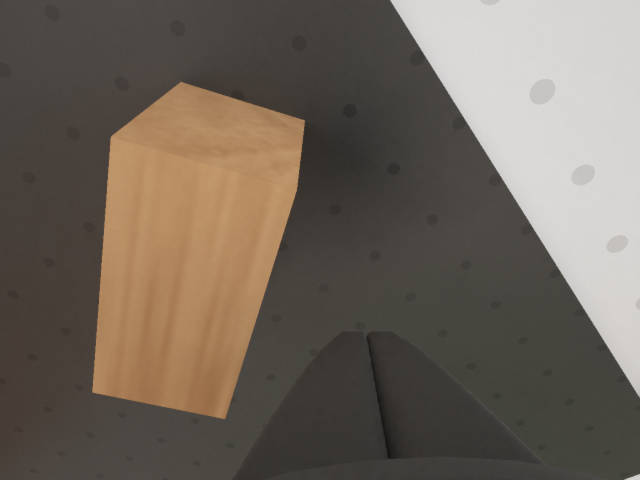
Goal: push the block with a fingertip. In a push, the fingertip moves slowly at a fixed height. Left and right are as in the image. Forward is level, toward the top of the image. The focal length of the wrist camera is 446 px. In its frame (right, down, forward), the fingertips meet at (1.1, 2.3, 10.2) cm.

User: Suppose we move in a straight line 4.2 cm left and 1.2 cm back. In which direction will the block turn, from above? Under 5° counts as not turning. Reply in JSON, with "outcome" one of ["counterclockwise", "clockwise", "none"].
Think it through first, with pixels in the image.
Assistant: The push goes from (366, 341) to (189, 376).
In the image, it goes mostly left.
The center of mass is at (203, 250). Projected to the push's height, it's at (187, 287).
The push's line passes below the center of mass.
Pushing left, below the center of mass, turns it clockwise.
Answer: {"outcome": "clockwise"}

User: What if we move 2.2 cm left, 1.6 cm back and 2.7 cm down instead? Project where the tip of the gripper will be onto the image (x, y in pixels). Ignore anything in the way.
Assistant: (282, 316)

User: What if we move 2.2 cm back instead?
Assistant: (361, 404)

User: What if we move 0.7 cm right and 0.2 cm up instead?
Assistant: (396, 348)
